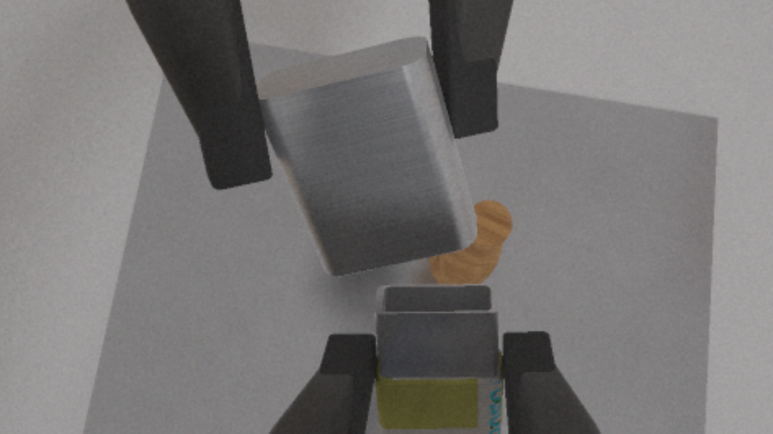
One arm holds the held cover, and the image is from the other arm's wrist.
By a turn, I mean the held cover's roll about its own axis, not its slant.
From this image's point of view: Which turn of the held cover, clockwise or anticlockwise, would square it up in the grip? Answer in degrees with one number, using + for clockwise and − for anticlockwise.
-25.0
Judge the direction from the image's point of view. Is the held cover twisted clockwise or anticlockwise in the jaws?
Clockwise
